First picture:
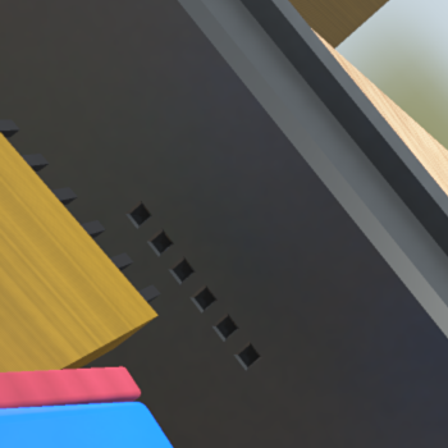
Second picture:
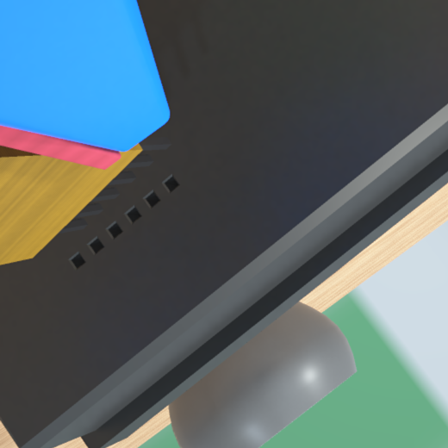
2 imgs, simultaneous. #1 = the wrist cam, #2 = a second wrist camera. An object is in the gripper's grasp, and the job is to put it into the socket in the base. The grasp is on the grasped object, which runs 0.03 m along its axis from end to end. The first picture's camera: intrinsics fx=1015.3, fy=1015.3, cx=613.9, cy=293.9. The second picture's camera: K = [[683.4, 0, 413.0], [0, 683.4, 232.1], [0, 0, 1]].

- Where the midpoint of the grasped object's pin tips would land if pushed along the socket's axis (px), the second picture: (163, 193)

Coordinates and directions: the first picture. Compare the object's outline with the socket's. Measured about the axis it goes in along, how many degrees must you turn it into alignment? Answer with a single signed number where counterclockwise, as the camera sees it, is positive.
+3.9 degrees

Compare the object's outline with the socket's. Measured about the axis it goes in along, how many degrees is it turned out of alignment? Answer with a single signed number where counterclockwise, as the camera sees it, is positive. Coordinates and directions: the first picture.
-3.9 degrees
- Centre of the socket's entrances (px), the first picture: (192, 284)
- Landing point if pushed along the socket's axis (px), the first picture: (151, 225)
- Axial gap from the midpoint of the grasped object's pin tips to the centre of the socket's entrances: 10.2 mm
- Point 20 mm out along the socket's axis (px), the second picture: (25, 212)

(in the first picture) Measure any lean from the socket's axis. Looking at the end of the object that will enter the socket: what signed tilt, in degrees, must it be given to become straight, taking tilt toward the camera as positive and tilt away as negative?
13.5°
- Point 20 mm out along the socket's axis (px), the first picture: (49, 270)

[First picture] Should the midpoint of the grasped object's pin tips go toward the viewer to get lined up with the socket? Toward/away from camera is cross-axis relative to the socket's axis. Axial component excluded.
Yes

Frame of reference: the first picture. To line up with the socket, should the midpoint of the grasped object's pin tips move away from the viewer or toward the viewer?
Toward
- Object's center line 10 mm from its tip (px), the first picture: (25, 225)
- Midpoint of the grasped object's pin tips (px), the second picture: (123, 184)
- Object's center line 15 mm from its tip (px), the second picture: (17, 197)
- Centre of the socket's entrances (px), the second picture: (123, 222)
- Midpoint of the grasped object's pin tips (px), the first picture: (82, 212)

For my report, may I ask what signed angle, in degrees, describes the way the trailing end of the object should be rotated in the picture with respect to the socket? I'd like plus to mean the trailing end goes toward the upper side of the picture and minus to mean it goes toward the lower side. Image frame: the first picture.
+11.1°

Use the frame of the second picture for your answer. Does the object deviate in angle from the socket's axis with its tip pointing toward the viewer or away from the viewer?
Toward

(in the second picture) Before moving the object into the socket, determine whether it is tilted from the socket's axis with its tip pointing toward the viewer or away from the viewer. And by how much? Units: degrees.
Toward, 11.7 degrees
